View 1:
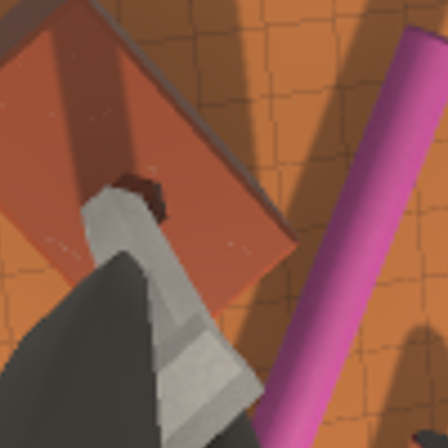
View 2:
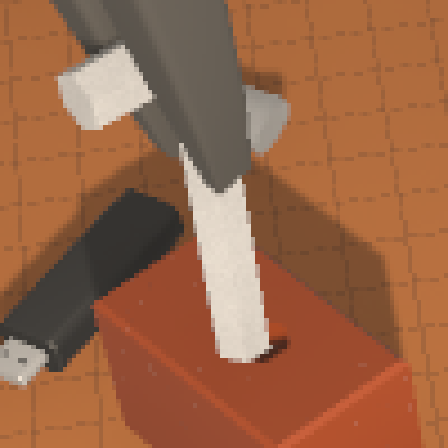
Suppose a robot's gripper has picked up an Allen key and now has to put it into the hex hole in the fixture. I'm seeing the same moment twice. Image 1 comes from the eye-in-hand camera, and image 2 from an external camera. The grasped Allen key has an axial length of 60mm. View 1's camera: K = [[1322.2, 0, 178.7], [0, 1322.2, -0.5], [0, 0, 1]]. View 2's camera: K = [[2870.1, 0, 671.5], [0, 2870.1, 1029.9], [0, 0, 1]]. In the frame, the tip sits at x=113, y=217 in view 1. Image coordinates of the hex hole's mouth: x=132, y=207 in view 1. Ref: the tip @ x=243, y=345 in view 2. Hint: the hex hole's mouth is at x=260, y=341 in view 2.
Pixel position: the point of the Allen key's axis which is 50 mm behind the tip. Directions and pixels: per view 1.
x=182, y=362
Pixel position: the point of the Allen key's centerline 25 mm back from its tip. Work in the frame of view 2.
x=220, y=216
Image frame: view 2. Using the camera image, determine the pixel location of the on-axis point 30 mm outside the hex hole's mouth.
x=227, y=191
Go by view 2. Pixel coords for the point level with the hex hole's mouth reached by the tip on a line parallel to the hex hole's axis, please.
x=243, y=347
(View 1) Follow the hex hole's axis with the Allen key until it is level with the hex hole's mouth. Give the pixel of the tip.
x=113, y=216
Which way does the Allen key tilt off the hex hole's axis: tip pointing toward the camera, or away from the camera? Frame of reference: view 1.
away
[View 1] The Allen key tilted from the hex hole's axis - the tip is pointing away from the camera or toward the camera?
away
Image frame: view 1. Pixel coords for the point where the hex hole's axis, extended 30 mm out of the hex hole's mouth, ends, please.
x=164, y=294
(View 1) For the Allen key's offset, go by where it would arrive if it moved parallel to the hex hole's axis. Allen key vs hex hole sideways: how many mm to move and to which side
2.8 mm, right
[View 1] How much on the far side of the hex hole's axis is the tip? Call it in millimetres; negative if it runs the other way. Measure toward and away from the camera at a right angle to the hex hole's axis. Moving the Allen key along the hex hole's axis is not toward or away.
0.3
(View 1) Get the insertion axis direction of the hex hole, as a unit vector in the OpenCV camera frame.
[-0.15, -0.16, 0.98]
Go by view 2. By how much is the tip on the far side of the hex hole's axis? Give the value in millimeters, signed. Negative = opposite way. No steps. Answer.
-0.7
